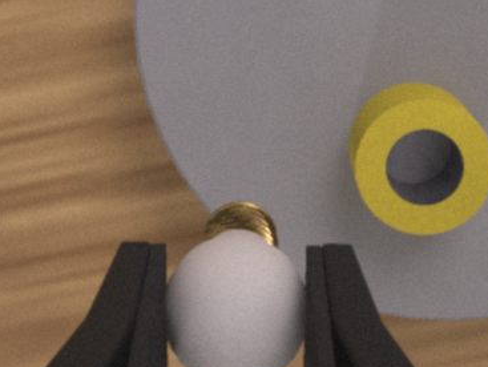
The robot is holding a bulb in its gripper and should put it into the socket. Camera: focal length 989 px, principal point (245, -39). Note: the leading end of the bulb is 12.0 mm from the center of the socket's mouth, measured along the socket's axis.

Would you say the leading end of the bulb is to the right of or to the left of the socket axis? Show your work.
Leading end at (241, 235), socket at (424, 167)
Gap along the axis ≈ 12.0 mm
Pushed straight in, it lands at (242, 209)
Its miss has a component of 186.8 px to the left
Scale that way ≈ 5.84 px/mm
Offset = 186.8 / 5.84 = 32.0 mm
Answer: left

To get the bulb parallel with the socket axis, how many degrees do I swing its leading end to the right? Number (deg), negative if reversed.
-1

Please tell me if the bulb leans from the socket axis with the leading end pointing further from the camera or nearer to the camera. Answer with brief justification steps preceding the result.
Leading end at (241, 235)
30 mm back along its center line: (234, 329)
If it were straight, that would be at (237, 321)
The difference has a component of 8.0 px further from the camera
At about 7.43 px/mm, that's 8.0 / 7.43 = 1.1 mm
Its tail end leans asin(1.1 / 30) = 2° that way, so its leading end points nearer to the camera
Answer: nearer

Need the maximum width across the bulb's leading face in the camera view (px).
72 px

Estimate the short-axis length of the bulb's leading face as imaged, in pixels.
68 px

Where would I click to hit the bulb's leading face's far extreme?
(249, 268)

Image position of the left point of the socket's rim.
(386, 175)

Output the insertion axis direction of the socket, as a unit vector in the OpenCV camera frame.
[0.01, -0.10, 1.00]

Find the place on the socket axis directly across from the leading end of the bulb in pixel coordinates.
(437, 190)
